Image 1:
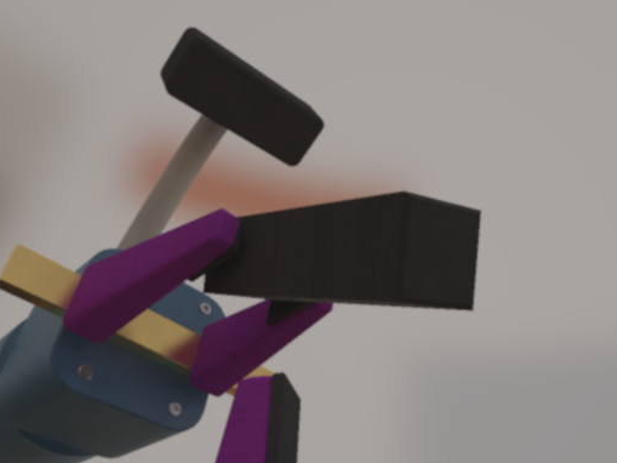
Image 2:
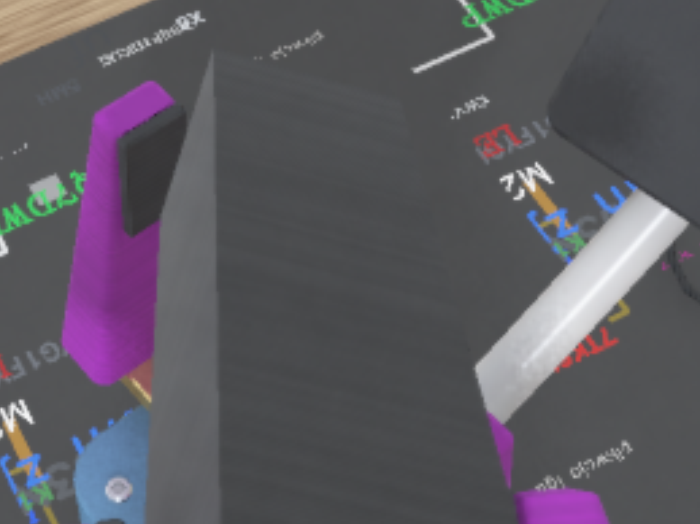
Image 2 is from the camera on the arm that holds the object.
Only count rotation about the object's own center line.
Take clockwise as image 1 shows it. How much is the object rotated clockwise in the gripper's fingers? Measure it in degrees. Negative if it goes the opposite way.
-22

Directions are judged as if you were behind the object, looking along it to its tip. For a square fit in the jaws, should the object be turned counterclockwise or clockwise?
counterclockwise
